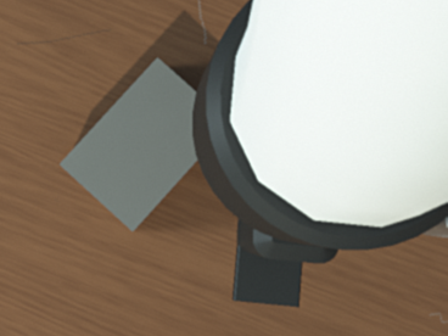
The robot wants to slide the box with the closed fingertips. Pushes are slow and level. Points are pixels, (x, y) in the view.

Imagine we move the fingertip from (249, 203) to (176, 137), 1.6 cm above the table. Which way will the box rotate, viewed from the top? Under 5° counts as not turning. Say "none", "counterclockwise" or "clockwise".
counterclockwise
